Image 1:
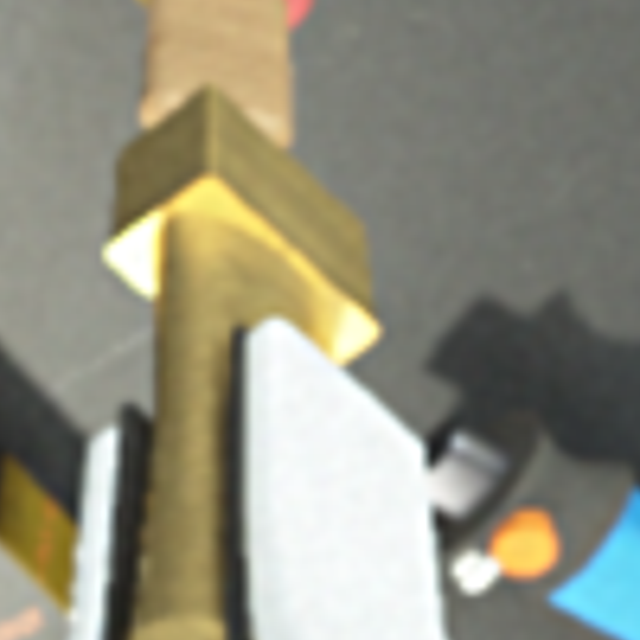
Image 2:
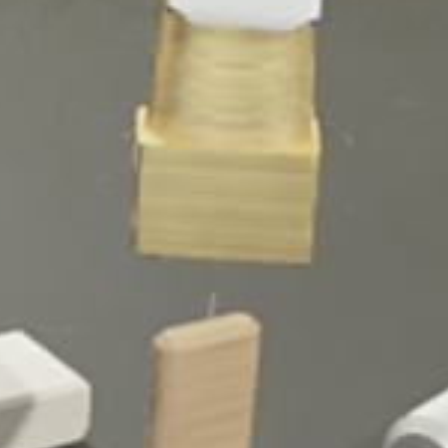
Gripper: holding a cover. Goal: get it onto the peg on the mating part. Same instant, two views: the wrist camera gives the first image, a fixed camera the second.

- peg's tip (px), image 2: (208, 325)
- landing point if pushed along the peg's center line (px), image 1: (242, 122)
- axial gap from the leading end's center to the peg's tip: 10.0 mm
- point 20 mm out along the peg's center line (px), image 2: (221, 171)
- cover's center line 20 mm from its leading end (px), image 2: (232, 81)
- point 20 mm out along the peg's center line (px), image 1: (213, 276)
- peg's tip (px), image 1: (216, 132)
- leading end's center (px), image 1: (242, 190)
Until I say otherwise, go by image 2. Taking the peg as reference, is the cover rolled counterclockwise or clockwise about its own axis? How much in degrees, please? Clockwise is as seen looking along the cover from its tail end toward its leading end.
clockwise, 33.5°
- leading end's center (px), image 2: (220, 241)
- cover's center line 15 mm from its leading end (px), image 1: (244, 301)
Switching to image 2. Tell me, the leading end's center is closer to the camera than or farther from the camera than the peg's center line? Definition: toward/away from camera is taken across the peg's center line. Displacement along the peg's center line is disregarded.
farther
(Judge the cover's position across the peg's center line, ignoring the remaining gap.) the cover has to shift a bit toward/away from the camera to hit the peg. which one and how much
toward, 2.6 mm
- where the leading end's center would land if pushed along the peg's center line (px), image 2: (214, 316)
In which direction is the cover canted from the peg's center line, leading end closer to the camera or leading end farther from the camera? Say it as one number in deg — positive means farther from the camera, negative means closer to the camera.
-1.6
